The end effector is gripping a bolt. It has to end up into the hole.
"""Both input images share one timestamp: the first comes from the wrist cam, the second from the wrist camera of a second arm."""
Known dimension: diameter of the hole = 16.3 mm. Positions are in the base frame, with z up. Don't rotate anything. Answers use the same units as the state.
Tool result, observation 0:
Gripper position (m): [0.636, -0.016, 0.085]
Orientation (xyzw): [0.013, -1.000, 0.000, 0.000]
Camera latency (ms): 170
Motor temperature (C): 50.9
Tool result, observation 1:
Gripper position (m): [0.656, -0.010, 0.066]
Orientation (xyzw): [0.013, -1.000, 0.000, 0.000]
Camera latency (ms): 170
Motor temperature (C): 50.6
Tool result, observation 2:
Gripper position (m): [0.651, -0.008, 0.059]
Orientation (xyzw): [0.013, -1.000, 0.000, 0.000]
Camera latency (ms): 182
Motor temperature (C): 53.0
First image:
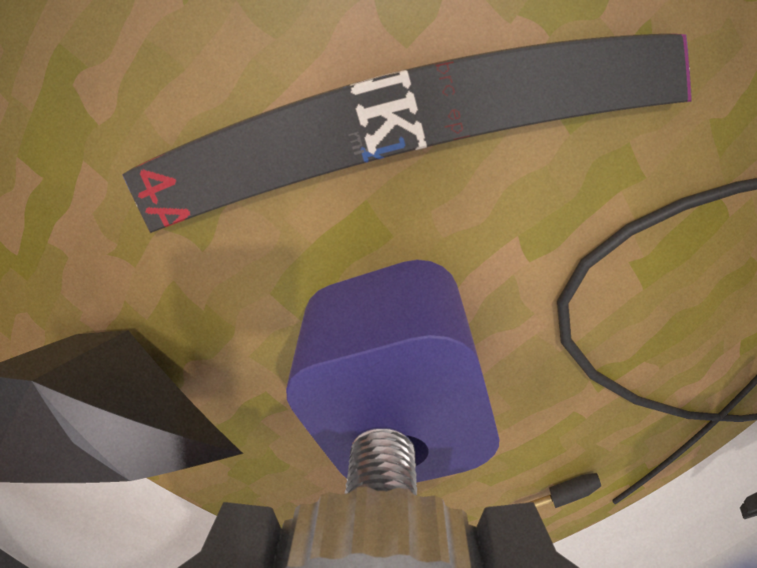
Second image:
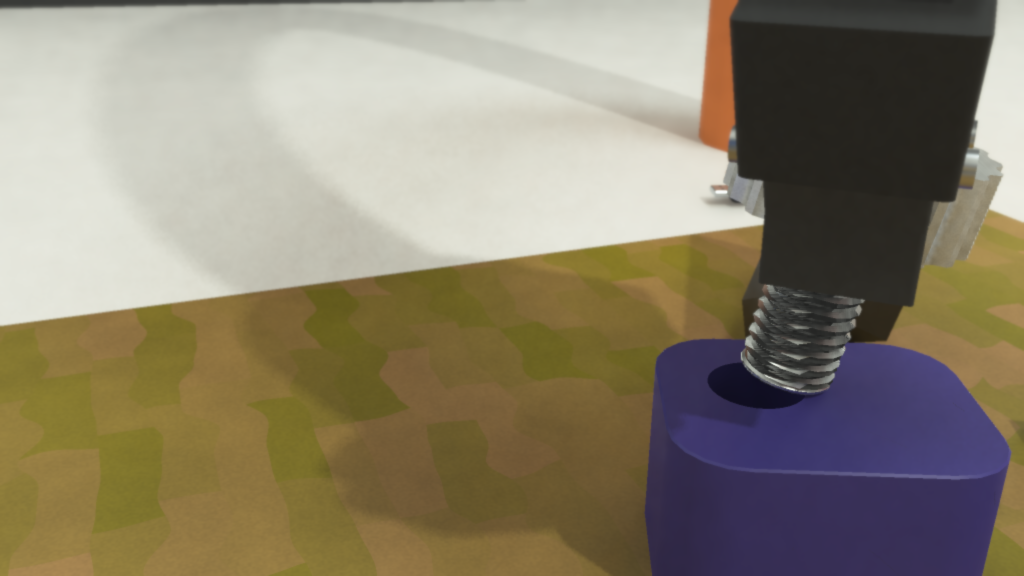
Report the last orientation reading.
[0.013, -1.000, 0.000, 0.000]
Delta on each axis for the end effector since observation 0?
[0.015, 0.008, -0.026]
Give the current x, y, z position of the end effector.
[0.651, -0.008, 0.059]
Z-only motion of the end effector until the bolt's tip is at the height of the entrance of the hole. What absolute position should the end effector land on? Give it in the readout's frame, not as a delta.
[0.651, -0.008, 0.057]
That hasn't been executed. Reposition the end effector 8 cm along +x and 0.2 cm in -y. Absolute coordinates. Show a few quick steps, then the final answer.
Now at [0.651, -0.008, 0.059]
Move by [0.080, -0.002, 0.000]
x: 0.651 + 0.080 = 0.731
y: -0.008 - 0.002 = -0.010
z: 0.059 + 0.000 = 0.059
So: [0.731, -0.010, 0.059]
